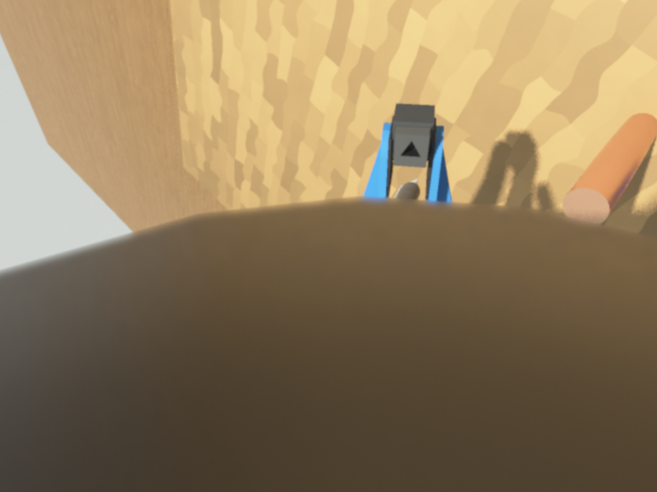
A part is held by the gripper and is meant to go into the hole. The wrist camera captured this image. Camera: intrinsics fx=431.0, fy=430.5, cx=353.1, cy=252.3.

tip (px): [412, 186]
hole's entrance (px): [410, 151]
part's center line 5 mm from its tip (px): [408, 193]
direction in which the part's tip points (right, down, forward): [0.37, -0.64, 0.67]
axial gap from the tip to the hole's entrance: 23.6 mm
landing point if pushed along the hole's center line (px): [415, 152]
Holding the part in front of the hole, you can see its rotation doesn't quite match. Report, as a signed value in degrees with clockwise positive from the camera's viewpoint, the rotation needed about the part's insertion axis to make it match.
-22 degrees
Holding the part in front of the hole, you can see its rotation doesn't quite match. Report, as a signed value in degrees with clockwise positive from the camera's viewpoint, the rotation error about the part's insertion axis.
+22 degrees
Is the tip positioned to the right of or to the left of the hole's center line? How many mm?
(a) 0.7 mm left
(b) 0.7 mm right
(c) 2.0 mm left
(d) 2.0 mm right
d
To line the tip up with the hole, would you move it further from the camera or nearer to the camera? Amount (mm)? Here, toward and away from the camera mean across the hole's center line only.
nearer, 0.2 mm
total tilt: 13°
